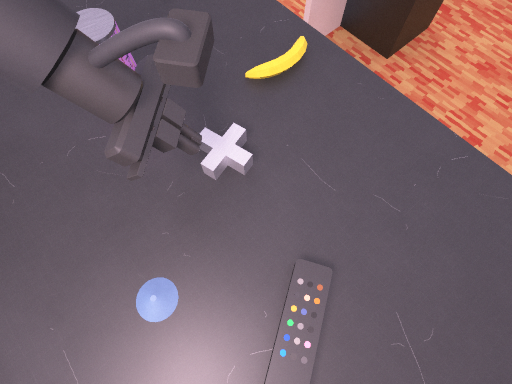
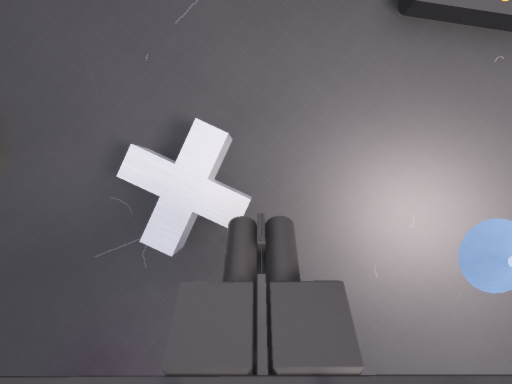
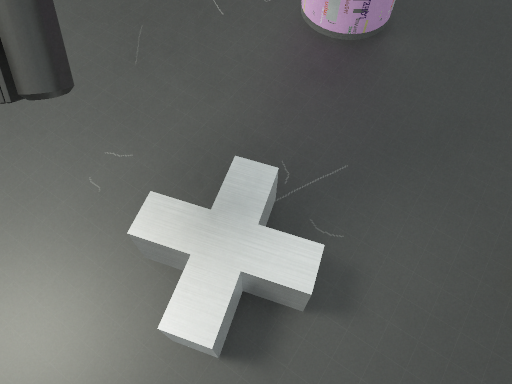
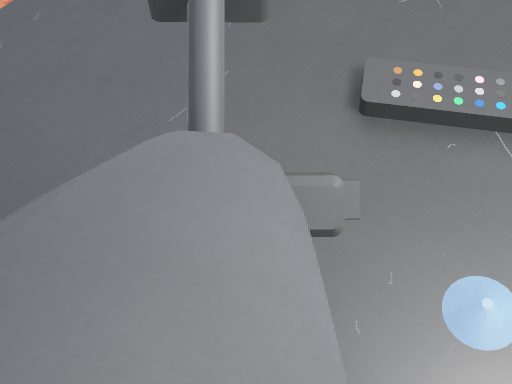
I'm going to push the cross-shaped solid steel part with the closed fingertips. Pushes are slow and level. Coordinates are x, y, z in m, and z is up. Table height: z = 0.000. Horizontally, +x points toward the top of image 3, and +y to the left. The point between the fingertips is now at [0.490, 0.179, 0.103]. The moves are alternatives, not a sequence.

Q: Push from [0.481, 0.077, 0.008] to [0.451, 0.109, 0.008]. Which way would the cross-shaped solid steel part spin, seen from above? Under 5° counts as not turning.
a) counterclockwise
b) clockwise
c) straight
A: b

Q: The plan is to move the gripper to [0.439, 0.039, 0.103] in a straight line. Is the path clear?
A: Yes.

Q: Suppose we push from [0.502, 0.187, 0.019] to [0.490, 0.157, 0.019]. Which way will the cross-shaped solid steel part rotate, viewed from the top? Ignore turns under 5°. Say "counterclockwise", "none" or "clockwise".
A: none

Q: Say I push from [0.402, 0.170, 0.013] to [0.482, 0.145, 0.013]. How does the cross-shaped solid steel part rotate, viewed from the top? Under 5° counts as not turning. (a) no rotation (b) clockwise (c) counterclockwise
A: b

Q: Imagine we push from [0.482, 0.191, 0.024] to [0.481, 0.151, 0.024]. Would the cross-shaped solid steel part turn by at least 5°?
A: No.
